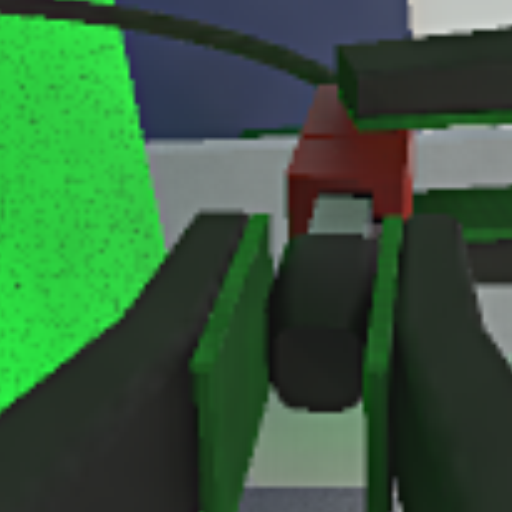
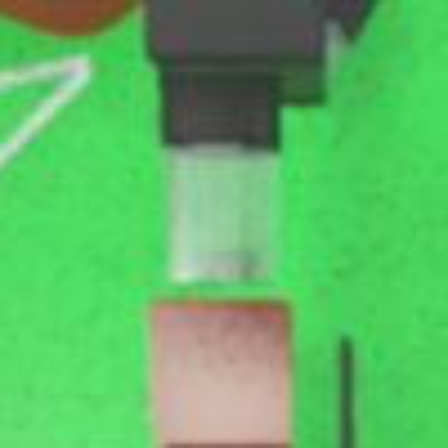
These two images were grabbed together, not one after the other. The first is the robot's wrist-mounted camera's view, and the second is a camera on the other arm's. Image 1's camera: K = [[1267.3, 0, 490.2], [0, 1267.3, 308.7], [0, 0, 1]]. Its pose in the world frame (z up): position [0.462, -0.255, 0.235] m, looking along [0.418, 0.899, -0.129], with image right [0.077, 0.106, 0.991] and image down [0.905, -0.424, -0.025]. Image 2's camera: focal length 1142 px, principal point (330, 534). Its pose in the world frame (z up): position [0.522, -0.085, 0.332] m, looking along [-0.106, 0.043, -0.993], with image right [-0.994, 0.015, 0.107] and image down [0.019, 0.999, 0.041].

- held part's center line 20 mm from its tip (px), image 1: (331, 304)
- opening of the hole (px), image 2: (224, 300)
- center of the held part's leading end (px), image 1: (345, 239)
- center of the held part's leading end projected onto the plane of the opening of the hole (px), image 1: (346, 234)

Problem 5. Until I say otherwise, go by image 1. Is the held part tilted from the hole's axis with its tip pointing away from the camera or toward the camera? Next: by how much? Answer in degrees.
0°
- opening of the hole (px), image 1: (346, 235)
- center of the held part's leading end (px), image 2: (224, 285)
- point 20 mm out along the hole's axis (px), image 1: (333, 298)
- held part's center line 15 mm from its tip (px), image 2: (222, 151)
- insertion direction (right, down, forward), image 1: [-0.03, -0.42, 0.91]
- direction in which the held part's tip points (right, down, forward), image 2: [0.00, 0.98, 0.18]
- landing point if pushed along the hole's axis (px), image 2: (224, 300)
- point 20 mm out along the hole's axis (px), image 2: (222, 120)
